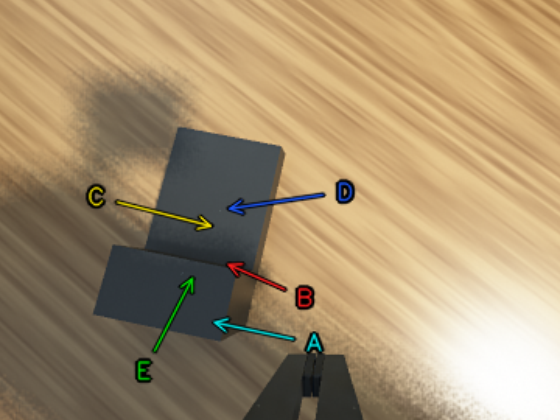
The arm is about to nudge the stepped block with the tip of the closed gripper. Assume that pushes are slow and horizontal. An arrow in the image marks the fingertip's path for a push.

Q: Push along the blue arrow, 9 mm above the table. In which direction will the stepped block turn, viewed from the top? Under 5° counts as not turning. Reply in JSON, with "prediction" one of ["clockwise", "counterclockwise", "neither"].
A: {"prediction": "counterclockwise"}
